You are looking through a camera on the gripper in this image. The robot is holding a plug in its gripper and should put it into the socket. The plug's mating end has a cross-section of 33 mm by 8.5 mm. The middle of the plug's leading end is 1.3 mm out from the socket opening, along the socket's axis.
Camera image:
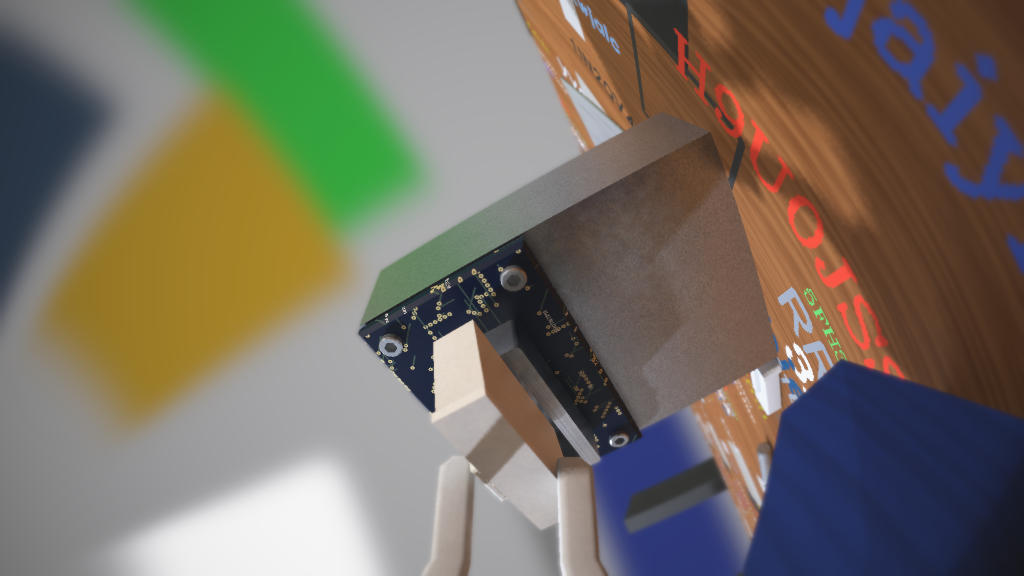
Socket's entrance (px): (532, 426)
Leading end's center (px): (498, 389)
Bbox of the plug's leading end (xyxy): [433, 318, 553, 445]
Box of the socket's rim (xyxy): [472, 366, 582, 472]
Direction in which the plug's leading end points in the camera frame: [-0.16, -0.43, 0.89]
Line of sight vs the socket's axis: 46 deg
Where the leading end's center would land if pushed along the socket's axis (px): (498, 385)
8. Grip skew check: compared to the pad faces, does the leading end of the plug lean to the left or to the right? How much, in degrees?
Left, 10 deg
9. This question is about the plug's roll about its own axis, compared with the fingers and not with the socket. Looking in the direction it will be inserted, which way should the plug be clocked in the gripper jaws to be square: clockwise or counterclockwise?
Clockwise
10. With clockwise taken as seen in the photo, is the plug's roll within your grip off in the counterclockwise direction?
Yes
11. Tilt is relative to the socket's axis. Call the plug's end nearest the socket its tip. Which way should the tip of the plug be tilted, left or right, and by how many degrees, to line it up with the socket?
Right, 5 degrees
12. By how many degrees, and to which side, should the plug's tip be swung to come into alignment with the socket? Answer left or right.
5 degrees, right
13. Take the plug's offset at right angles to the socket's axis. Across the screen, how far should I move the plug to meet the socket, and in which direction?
6.1 mm to the right
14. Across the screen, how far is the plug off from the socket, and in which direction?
6.1 mm to the left
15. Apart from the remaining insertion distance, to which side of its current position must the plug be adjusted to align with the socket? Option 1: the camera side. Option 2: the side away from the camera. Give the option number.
2
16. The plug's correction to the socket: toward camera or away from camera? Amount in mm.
Away from camera, 12.7 mm.
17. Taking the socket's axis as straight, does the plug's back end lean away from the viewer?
No
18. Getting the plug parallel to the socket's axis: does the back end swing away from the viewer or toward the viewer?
Away
